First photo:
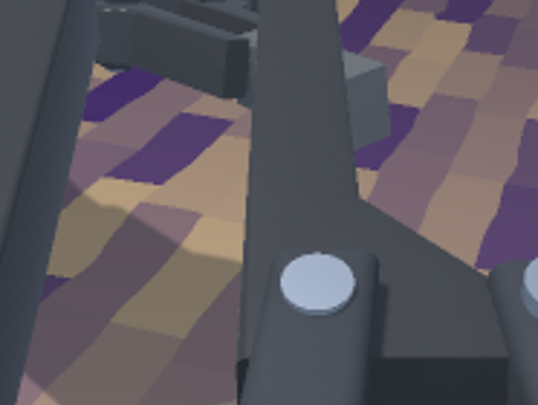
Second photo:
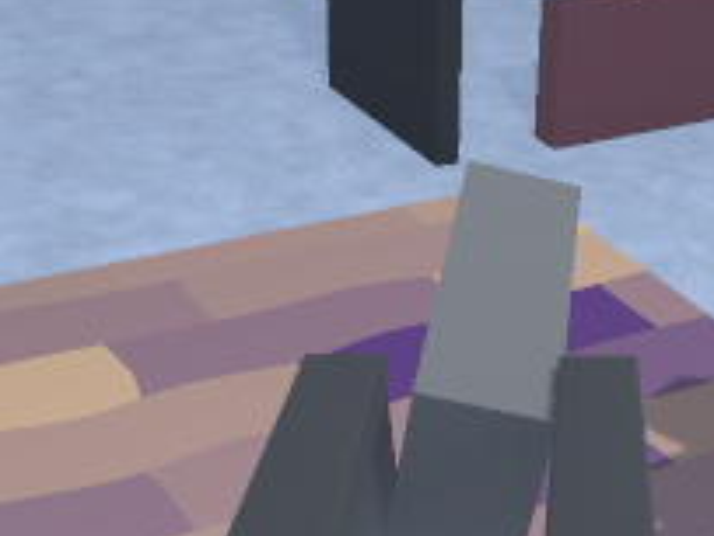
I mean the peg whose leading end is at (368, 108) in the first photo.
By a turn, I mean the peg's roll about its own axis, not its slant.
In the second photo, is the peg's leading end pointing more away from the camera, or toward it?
away

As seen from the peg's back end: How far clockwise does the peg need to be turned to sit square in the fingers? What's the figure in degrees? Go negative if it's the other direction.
-14

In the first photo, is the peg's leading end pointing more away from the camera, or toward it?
toward

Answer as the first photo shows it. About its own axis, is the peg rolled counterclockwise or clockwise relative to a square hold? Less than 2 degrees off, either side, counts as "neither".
counterclockwise

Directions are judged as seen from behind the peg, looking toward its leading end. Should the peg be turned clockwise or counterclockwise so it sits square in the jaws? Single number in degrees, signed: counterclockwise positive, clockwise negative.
14
